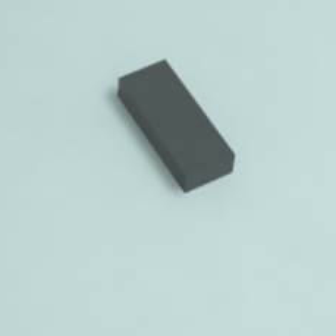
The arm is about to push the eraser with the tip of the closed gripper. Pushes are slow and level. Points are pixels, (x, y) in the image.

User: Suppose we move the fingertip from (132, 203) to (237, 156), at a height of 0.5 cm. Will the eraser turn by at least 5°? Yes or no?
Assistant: Yes
